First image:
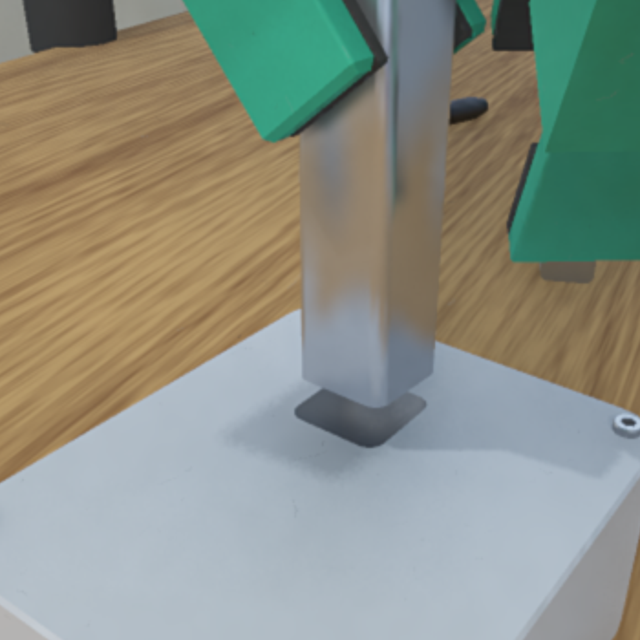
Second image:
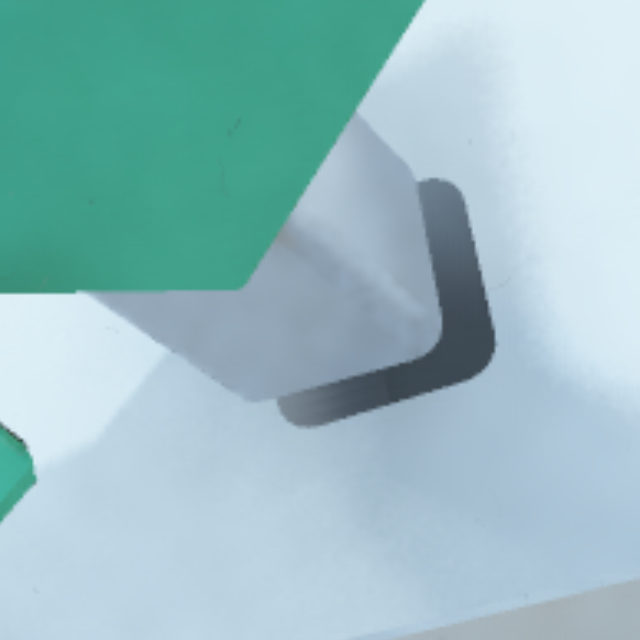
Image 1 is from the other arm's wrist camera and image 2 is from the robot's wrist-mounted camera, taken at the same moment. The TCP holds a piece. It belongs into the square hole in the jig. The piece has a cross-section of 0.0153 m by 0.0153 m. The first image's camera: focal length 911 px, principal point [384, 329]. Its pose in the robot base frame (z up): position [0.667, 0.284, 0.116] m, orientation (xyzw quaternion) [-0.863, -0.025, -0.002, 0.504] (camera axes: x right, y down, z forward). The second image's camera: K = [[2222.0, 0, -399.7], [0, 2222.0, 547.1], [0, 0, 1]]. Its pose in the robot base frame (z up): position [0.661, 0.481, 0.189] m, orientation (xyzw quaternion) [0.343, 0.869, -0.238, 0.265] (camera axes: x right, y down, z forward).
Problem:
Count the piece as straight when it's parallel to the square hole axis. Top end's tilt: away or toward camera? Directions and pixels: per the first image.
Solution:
away

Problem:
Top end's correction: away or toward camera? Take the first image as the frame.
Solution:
toward

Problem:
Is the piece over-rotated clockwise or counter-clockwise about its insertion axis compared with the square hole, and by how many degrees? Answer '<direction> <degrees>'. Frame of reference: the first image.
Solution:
clockwise 1.8

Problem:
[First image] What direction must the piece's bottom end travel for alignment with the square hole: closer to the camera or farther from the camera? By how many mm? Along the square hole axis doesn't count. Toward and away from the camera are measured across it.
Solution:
farther, 0.6 mm

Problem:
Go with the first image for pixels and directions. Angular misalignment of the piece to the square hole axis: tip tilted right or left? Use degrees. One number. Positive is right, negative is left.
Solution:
-0.1

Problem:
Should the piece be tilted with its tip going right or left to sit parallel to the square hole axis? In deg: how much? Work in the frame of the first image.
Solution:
right, 0.1 degrees

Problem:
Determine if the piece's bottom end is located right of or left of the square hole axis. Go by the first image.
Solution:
right

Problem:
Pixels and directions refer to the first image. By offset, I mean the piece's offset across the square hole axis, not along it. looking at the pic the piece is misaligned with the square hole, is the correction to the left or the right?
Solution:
to the left
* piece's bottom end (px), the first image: [368, 372]
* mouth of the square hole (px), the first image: [361, 407]
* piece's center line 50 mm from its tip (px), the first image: [377, 21]
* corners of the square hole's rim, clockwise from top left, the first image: [286, 413], [350, 368], [433, 401], [373, 452]
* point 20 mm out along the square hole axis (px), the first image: [363, 290]
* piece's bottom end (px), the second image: [320, 280]
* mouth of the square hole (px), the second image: [369, 303]
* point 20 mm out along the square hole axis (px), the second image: [259, 209]
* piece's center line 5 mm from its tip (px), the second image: [294, 259]
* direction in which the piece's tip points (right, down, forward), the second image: [0.60, 0.20, 0.77]
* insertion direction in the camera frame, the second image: [0.62, 0.23, 0.75]
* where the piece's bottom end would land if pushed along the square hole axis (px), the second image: [355, 310]
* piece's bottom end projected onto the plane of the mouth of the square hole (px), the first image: [367, 409]
